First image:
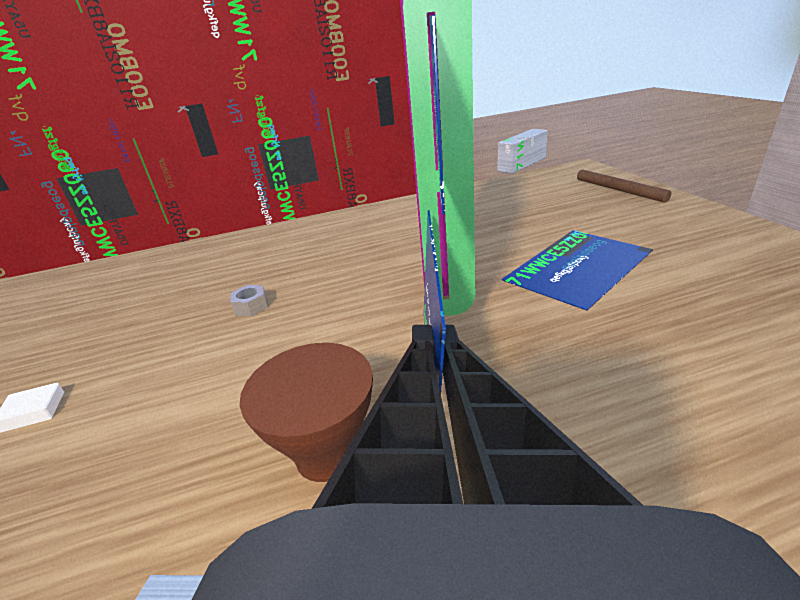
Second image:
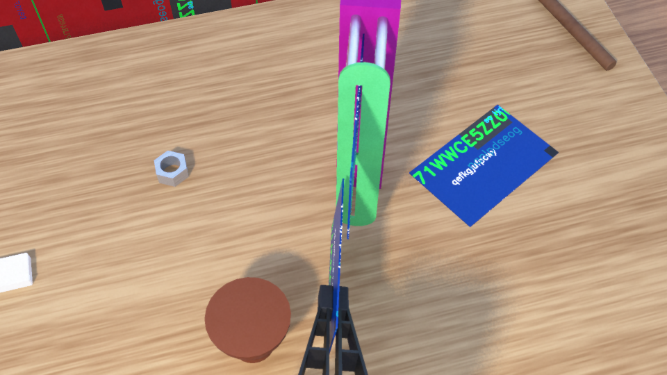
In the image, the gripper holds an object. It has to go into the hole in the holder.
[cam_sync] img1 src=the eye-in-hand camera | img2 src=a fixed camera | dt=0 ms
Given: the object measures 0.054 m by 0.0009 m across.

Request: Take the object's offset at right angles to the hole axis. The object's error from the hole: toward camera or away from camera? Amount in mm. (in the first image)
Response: Away from camera, 5 mm.
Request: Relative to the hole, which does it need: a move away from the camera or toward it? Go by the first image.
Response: toward
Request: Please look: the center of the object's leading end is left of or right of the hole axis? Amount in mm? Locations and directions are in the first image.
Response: 8 mm left
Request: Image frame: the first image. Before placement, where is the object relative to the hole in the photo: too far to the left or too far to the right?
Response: It's too far to the left.
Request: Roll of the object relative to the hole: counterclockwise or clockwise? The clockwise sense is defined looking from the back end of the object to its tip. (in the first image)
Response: Clockwise
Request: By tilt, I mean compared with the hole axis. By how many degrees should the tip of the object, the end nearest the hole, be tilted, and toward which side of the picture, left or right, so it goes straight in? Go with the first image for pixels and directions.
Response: 2° to the right
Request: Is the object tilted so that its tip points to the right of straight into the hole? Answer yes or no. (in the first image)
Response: no
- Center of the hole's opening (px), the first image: x=443, y=250
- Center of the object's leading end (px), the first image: x=426, y=265
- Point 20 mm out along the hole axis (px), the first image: x=445, y=271
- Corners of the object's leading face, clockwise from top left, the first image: x=427, y=213, x=429, y=213, x=425, y=311, x=423, y=311
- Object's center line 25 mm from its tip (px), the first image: x=429, y=294
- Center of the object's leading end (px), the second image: x=337, y=203
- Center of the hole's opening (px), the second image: x=353, y=192
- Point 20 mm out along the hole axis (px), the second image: x=350, y=223
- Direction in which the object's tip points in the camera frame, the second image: [0.04, -0.84, 0.54]
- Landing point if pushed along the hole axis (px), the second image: x=338, y=195
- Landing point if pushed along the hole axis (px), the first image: x=426, y=260
